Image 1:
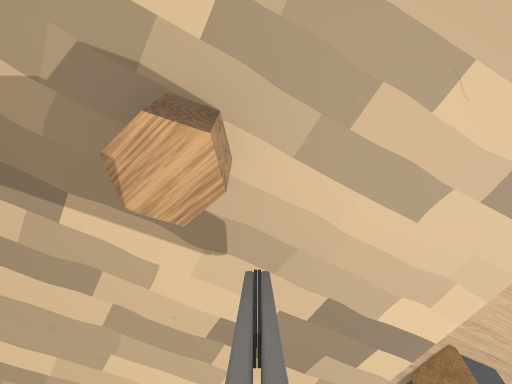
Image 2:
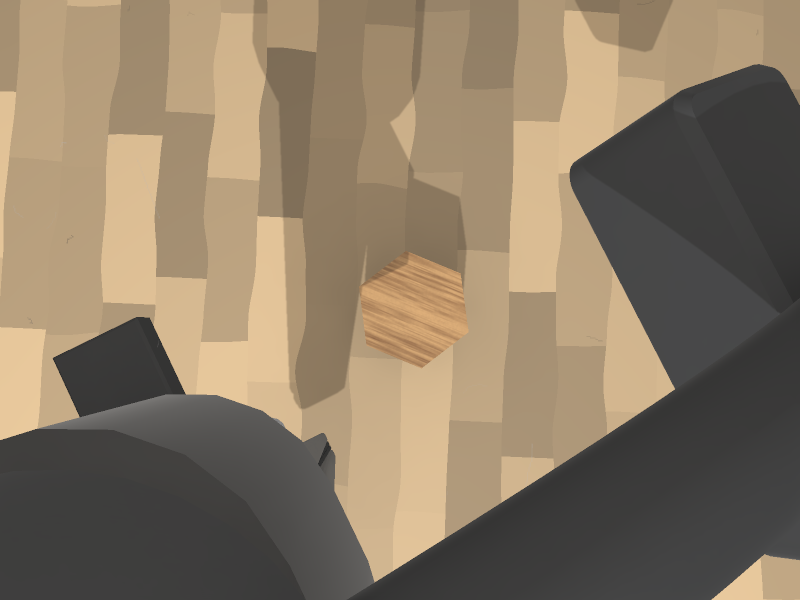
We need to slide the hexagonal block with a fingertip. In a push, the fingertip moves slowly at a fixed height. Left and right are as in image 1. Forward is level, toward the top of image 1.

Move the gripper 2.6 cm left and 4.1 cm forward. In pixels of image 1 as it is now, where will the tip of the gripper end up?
(180, 194)

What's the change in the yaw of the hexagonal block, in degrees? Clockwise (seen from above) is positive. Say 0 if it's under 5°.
15

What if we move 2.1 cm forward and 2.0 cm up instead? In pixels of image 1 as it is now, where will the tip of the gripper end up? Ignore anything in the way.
(257, 282)
